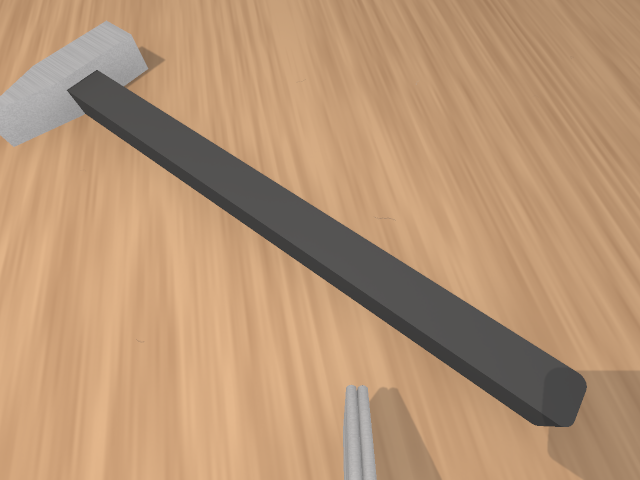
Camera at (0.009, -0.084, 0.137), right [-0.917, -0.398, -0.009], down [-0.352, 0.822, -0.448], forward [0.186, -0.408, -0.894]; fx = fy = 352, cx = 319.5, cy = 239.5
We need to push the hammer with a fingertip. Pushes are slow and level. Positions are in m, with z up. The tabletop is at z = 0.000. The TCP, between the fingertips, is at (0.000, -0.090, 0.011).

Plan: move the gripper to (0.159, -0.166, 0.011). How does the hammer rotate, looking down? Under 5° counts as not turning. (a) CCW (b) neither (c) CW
a

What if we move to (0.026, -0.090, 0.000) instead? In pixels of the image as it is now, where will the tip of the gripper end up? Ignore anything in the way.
(284, 377)

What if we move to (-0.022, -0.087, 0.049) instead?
(464, 469)
